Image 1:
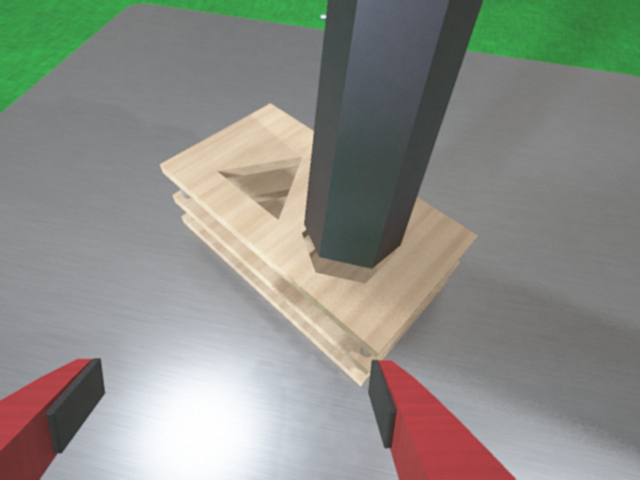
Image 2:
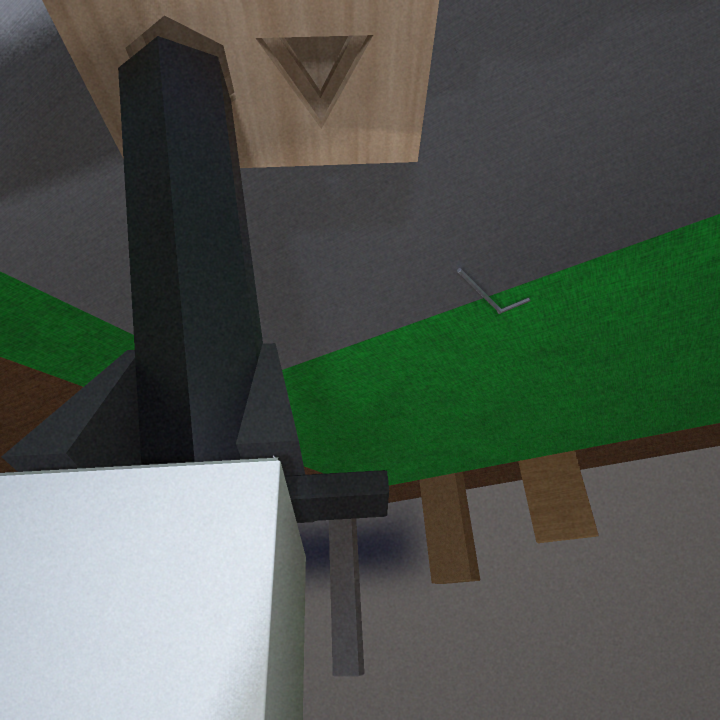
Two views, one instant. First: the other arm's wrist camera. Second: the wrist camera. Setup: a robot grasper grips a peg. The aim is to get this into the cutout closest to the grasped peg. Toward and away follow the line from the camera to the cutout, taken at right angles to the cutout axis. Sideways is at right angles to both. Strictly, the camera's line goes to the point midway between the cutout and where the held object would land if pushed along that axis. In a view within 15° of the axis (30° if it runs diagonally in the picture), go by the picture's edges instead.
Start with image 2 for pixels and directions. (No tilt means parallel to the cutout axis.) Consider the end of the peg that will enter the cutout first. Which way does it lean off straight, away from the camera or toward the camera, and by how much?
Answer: Toward the camera, 9°
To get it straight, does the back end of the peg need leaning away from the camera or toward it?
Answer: Toward the camera
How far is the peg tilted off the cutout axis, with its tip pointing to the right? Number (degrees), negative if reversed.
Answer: -12
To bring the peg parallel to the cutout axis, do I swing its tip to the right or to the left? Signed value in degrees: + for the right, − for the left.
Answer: 12
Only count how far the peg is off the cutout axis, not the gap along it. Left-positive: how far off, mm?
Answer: 1 mm
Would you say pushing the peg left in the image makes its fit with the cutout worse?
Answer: Yes
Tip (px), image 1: (351, 237)
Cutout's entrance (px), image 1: (348, 242)
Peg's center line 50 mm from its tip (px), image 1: (378, 109)
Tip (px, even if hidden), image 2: (177, 82)
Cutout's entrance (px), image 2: (183, 75)
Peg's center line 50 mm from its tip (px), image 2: (189, 204)
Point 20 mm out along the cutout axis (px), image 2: (176, 109)
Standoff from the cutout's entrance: 6 mm
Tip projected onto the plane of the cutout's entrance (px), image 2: (179, 73)
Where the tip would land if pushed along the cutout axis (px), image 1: (349, 245)
